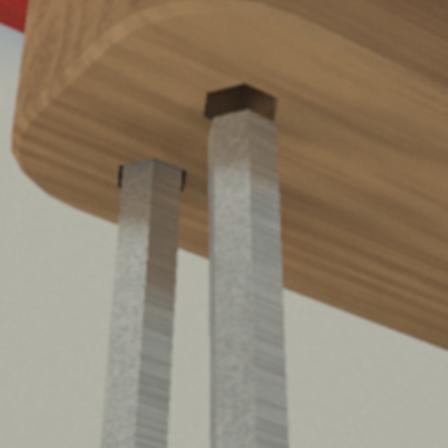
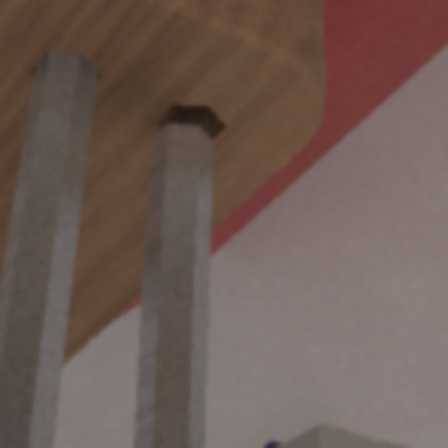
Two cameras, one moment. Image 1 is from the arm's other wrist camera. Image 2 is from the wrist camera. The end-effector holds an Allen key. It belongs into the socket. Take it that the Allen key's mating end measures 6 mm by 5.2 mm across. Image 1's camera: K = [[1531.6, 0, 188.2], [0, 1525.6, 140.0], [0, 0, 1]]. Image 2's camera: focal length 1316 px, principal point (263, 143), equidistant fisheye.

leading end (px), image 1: (241, 127)
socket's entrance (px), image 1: (240, 107)
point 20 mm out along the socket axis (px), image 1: (234, 320)
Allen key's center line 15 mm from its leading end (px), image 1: (245, 283)
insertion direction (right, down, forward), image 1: [0.04, -0.82, 0.57]
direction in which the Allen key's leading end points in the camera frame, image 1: [0.00, -0.81, 0.59]
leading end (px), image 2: (182, 138)
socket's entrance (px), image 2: (191, 125)
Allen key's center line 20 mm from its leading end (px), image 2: (174, 319)
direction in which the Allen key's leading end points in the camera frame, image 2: [0.00, -0.81, 0.59]
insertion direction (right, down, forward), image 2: [0.02, -0.79, 0.62]
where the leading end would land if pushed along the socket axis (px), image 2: (183, 126)
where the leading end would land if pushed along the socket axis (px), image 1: (242, 113)

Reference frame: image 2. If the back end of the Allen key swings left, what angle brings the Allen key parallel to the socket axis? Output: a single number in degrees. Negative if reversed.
+1

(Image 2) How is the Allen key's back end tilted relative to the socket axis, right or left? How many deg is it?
1° right

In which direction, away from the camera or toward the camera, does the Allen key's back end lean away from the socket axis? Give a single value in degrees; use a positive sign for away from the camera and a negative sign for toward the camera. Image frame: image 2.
+2

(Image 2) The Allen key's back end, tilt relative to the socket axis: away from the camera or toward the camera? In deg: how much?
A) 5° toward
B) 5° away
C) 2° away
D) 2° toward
C

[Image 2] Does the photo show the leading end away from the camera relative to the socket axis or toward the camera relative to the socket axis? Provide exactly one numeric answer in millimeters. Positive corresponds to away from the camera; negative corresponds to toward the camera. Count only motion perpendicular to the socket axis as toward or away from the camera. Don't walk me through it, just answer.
+0.3
